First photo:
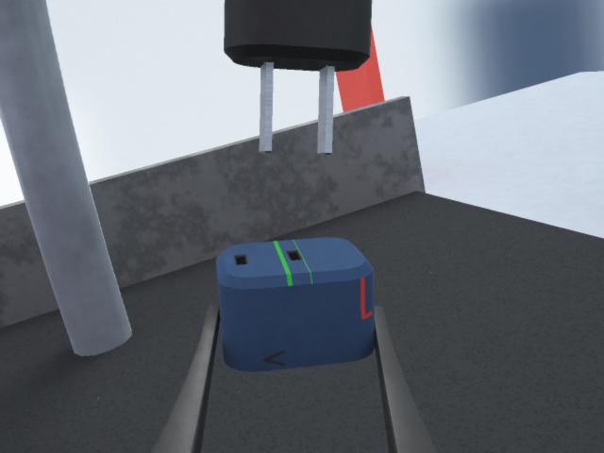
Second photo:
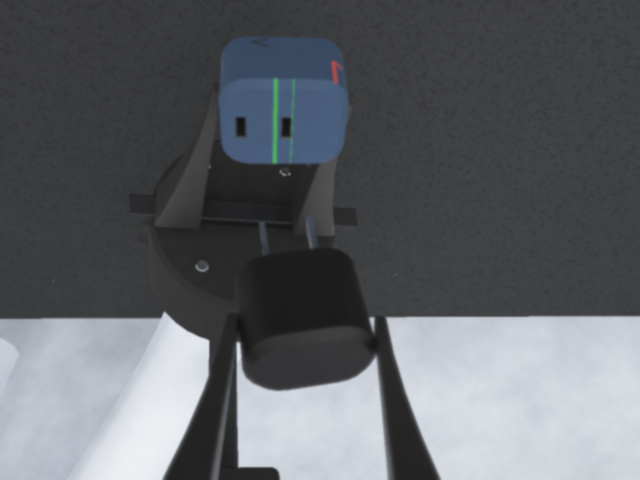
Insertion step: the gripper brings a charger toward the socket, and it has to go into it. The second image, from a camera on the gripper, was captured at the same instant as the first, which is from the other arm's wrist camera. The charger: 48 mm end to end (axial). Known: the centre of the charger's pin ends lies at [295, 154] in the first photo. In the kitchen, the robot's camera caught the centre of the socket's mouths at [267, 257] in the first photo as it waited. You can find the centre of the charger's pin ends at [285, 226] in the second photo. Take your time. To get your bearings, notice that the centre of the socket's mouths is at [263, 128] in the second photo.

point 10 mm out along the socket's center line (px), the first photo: [265, 216]
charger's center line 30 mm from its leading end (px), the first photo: [298, 6]
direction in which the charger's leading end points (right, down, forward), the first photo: [-0.02, 1.00, 0.09]
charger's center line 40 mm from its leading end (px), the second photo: [306, 338]
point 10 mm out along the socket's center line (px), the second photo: [263, 152]
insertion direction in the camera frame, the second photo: [-0.06, -0.76, 0.64]
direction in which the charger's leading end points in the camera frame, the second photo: [-0.15, -0.65, 0.74]
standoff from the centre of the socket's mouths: 26 mm
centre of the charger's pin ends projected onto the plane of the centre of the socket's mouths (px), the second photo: [283, 161]
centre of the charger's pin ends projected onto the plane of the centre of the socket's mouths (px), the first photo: [300, 271]
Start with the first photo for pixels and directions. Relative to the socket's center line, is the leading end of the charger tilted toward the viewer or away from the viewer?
toward
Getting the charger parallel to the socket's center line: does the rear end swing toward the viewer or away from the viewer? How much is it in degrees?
toward, 9°
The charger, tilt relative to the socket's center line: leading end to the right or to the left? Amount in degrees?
left, 4°
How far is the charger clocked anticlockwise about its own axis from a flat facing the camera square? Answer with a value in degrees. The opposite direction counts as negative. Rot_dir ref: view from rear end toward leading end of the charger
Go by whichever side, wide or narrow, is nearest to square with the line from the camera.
13
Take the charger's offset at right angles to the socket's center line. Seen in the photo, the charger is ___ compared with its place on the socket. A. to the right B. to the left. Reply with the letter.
A
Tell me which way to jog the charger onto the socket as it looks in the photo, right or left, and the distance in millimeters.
Left, 7 millimeters
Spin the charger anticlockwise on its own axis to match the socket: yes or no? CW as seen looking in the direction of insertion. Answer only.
no
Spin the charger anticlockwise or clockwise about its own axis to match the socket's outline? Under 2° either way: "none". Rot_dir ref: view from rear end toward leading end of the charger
clockwise
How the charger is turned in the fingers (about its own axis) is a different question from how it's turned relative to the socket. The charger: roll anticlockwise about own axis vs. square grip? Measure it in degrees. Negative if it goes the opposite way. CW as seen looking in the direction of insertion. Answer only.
4
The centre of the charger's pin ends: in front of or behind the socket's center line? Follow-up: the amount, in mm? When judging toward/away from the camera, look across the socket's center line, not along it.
in front, 12 mm
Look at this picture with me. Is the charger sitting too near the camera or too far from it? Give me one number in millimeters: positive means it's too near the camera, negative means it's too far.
+12 mm
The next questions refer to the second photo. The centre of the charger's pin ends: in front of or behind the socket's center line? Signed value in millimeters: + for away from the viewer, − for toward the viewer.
13
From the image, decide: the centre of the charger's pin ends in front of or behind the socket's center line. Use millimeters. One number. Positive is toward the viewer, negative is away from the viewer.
-13
